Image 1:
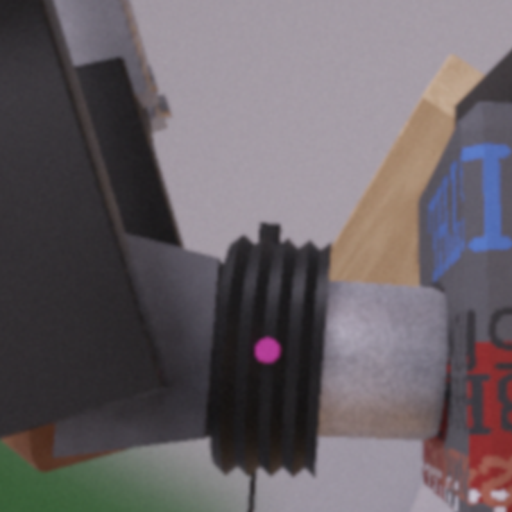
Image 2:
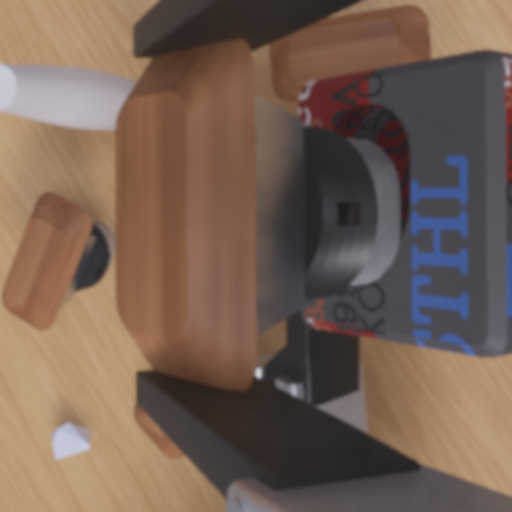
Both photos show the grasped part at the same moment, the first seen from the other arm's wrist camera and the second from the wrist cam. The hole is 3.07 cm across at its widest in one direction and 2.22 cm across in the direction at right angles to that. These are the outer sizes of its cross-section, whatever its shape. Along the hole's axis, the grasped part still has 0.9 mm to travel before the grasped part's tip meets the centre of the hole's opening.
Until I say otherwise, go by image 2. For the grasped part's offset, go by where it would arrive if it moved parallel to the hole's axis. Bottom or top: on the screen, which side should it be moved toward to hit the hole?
top

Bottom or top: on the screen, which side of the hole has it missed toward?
bottom

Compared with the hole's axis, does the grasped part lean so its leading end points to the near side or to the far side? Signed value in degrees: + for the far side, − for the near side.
5
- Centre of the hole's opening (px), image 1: [435, 365]
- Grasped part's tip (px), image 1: [434, 365]
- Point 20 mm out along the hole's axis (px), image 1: [294, 368]
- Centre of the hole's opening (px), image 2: [362, 179]
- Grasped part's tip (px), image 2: [359, 211]
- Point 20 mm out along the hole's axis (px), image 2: [288, 178]
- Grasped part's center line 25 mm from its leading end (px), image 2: [271, 213]
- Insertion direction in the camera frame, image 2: [0.81, -0.01, 0.58]
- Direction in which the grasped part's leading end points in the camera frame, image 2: [0.76, 0.00, 0.64]
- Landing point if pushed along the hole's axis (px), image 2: [362, 211]
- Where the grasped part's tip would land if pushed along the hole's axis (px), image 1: [440, 365]
